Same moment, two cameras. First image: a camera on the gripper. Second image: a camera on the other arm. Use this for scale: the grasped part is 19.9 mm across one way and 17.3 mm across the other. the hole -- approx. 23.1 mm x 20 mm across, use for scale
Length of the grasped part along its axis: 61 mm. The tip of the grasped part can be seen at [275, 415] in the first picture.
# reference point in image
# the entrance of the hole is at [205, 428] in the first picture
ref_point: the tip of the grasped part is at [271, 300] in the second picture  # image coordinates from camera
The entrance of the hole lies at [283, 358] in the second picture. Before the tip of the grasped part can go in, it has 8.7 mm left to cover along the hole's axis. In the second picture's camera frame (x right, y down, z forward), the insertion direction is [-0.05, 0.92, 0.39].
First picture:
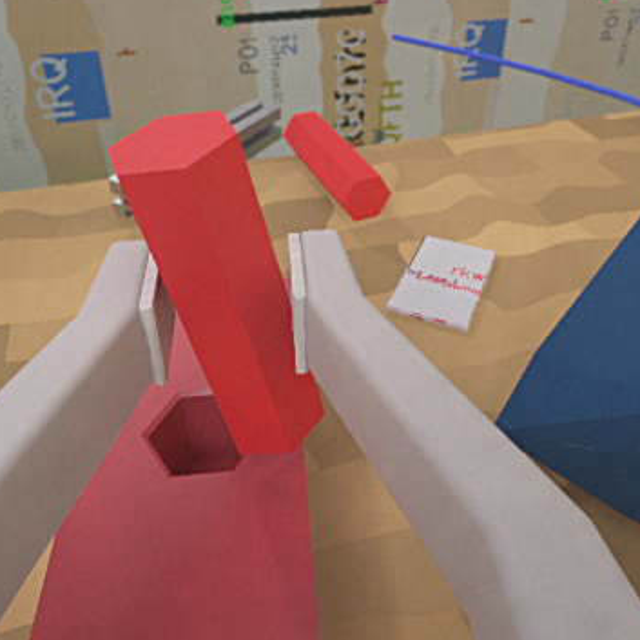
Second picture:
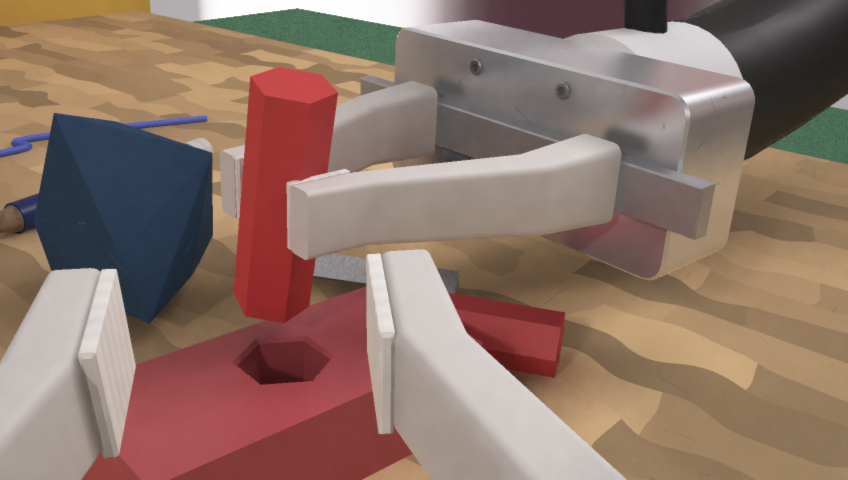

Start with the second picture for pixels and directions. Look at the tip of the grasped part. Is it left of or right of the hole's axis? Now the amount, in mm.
2.9 mm left
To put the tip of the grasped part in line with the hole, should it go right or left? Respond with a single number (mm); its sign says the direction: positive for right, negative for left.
2.9
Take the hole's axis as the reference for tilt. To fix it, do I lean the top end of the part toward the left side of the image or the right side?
Left side
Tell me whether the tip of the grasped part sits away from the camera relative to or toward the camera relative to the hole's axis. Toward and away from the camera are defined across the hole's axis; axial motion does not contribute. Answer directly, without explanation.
Away
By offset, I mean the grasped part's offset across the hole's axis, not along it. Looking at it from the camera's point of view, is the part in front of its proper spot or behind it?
behind
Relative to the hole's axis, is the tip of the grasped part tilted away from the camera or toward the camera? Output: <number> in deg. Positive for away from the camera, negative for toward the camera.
10.0
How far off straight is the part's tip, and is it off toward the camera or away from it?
10.0°, away from the camera
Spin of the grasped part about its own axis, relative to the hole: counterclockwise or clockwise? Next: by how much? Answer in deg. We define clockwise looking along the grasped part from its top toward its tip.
13.6° clockwise
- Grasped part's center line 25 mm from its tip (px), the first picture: [239, 321]
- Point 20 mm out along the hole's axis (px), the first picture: [194, 358]
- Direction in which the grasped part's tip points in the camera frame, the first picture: [0.17, 0.81, 0.56]
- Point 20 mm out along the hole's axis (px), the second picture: [282, 287]
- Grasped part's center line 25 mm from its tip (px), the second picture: [280, 218]
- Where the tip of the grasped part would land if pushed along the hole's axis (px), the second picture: [272, 329]
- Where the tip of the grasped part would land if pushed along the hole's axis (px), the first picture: [277, 445]
